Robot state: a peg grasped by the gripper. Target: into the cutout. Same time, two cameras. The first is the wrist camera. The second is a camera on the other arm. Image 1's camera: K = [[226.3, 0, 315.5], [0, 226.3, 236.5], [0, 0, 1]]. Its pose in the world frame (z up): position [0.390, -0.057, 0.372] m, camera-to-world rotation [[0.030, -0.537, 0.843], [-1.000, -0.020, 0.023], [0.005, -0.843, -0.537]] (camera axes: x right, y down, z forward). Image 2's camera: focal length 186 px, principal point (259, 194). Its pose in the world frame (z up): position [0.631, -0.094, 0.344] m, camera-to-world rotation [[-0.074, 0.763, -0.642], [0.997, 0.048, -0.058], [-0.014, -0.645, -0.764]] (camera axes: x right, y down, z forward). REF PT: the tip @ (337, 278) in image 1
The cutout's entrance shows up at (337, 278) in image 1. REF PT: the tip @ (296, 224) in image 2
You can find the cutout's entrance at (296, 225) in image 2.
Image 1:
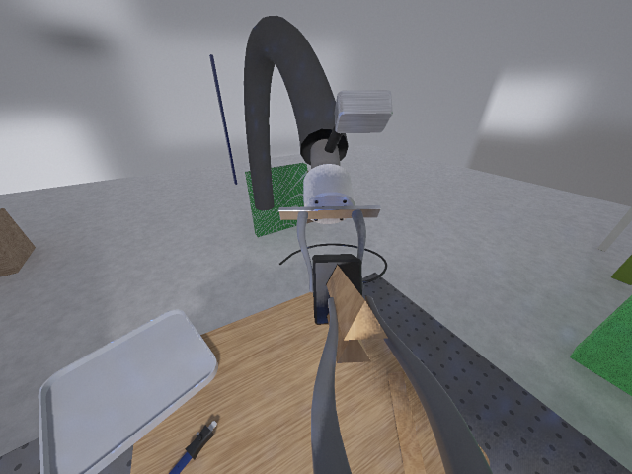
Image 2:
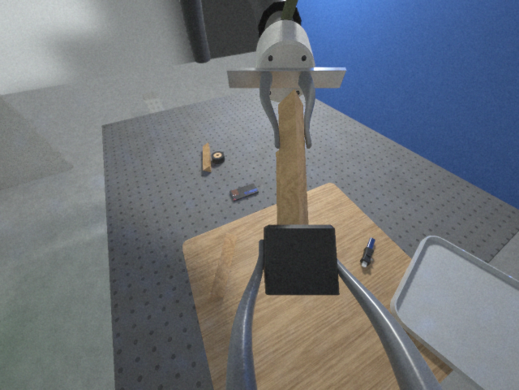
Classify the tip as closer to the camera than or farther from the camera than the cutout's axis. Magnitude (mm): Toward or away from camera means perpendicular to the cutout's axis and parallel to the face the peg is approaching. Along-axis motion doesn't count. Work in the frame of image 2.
0.0 mm
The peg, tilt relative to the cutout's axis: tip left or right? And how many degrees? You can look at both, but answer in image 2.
0°
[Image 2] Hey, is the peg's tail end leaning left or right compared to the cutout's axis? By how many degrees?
0°
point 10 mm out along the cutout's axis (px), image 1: (339, 280)
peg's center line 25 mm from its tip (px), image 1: (341, 284)
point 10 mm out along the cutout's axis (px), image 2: (295, 212)
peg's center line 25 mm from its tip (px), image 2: (295, 192)
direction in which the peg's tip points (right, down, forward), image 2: [0.00, 0.98, -0.18]
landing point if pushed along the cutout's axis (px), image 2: (296, 225)
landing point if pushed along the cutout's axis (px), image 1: (337, 278)
